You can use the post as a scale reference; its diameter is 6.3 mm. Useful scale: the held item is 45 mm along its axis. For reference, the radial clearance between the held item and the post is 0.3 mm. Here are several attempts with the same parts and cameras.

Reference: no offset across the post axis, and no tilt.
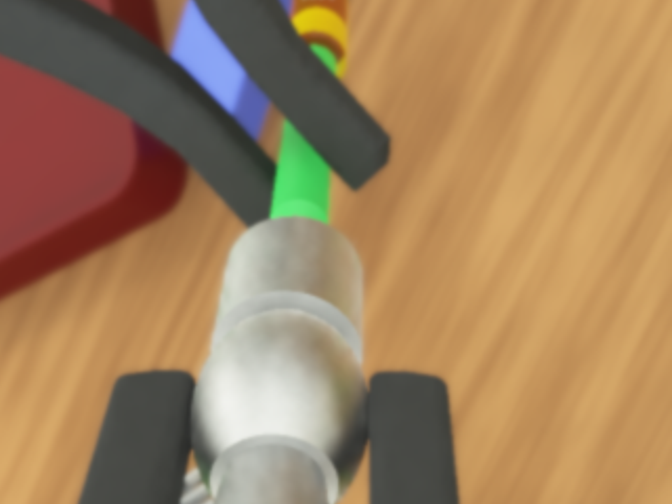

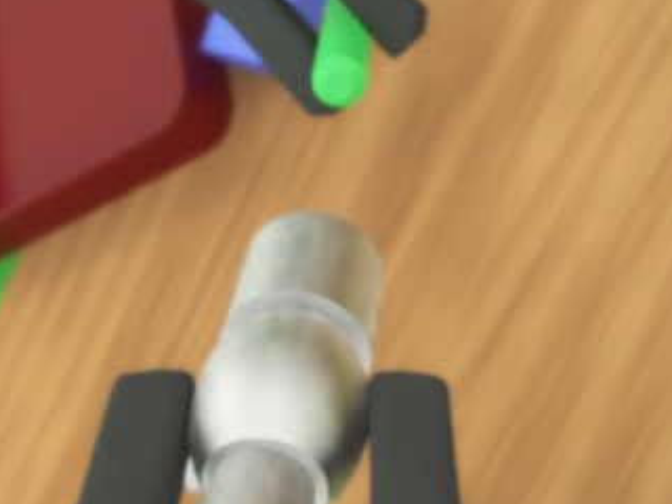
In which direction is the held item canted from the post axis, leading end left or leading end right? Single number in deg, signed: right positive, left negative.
+3

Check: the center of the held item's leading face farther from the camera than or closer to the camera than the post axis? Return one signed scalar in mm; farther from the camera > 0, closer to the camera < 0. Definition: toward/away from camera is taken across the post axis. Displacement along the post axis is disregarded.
+9

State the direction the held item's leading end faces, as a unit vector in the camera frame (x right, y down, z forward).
[0.11, -0.55, 0.83]

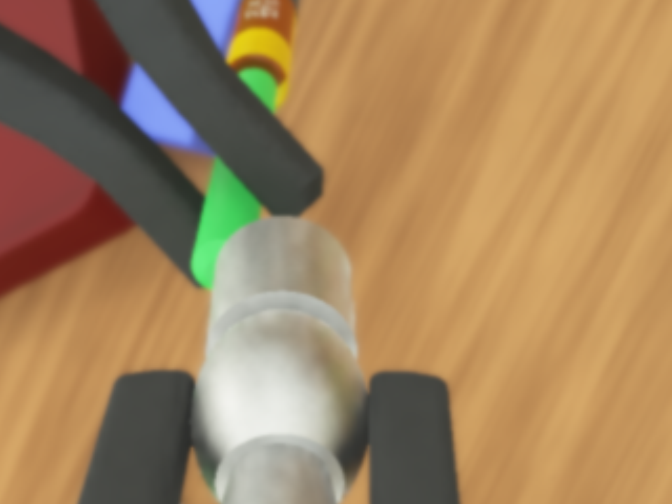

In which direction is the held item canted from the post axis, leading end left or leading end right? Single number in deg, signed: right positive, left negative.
-2

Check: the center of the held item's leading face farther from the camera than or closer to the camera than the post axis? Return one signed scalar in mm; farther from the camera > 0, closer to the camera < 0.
-1

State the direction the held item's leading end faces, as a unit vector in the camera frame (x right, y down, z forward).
[-0.03, -0.52, 0.85]

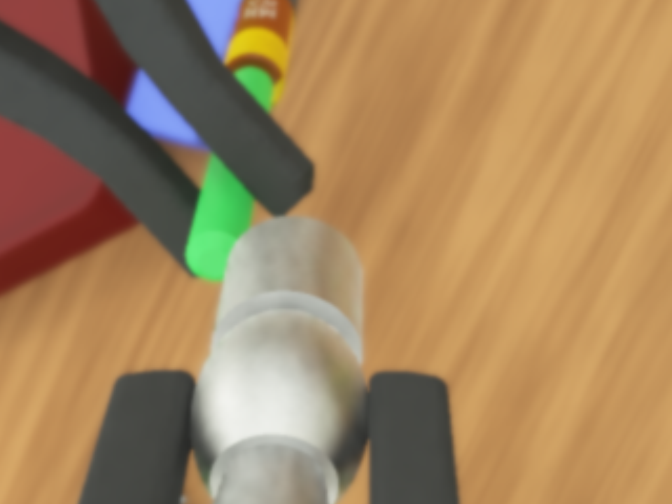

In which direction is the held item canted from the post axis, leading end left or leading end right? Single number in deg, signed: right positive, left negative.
0

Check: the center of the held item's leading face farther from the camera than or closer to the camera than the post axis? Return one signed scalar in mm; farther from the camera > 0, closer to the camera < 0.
-4

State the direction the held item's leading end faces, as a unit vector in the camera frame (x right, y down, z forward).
[0.02, -0.52, 0.85]

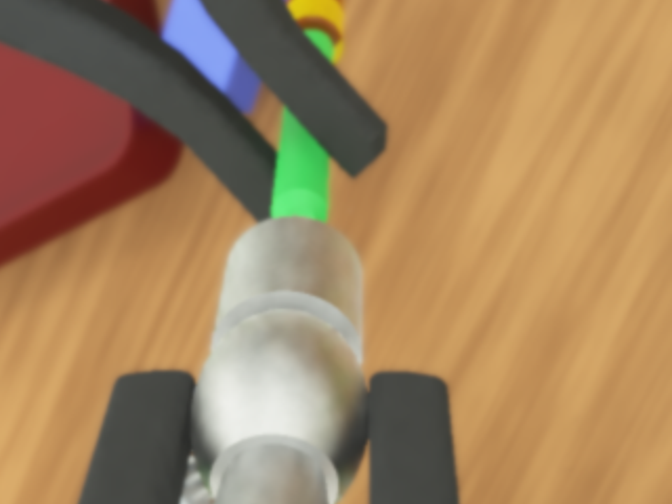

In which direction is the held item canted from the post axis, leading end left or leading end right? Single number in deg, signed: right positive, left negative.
+1

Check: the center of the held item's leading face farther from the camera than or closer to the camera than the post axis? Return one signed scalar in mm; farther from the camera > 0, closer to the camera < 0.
-2

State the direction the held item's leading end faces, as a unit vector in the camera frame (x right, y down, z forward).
[0.02, -0.52, 0.85]
